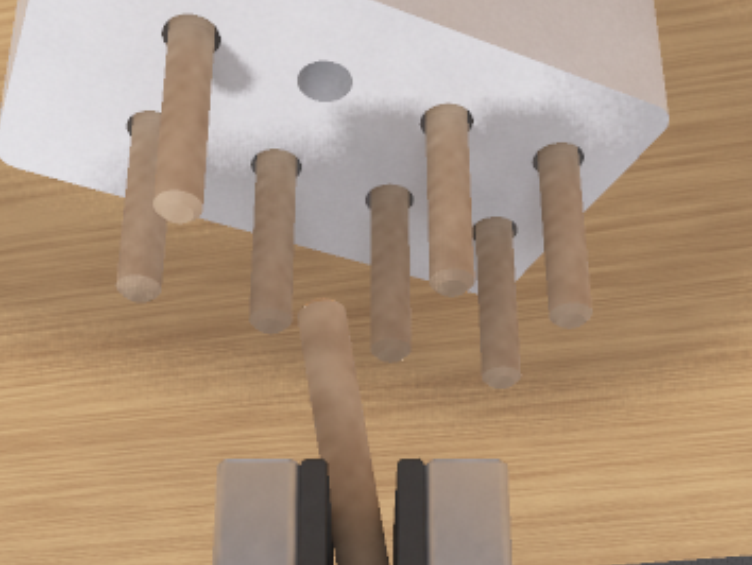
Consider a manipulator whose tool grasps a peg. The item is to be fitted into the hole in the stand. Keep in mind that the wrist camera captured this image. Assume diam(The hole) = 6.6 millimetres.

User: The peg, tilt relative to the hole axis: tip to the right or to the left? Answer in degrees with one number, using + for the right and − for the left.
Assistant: -9.2
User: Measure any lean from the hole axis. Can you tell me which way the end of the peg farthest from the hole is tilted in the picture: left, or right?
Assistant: Right
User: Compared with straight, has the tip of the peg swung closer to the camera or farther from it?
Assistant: closer
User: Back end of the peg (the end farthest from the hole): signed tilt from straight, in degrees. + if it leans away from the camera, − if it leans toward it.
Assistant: 3.3°
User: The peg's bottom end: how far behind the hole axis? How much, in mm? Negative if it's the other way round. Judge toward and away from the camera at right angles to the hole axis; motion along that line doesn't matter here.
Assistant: -0.1
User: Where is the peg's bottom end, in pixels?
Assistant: x=320, y=306
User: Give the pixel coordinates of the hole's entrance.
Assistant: x=324, y=81
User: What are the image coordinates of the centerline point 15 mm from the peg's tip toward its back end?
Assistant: x=341, y=432
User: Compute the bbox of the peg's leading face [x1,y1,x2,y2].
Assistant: [304, 297, 335, 314]
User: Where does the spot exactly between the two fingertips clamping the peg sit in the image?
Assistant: x=362, y=501
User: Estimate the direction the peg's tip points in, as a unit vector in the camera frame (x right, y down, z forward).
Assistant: [-0.16, -0.93, 0.33]
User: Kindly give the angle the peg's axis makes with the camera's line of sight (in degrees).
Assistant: 60.2
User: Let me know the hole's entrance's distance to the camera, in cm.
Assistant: 14.6 cm
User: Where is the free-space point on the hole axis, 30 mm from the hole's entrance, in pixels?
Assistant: x=320, y=296
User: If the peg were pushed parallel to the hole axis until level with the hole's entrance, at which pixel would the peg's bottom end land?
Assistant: x=324, y=80
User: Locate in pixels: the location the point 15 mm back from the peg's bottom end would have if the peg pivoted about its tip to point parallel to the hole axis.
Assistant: x=317, y=430
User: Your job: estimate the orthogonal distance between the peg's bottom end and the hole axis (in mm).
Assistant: 0.2
